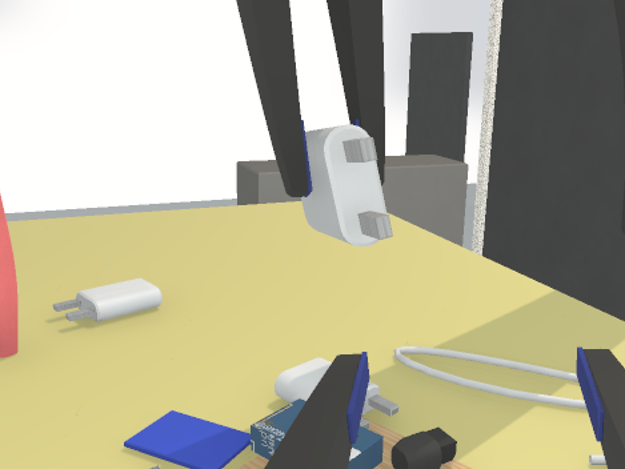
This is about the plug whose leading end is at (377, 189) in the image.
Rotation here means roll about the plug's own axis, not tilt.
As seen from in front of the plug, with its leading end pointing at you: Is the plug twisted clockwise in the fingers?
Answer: no

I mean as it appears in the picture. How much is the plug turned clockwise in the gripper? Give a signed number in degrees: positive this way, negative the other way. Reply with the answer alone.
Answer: -10
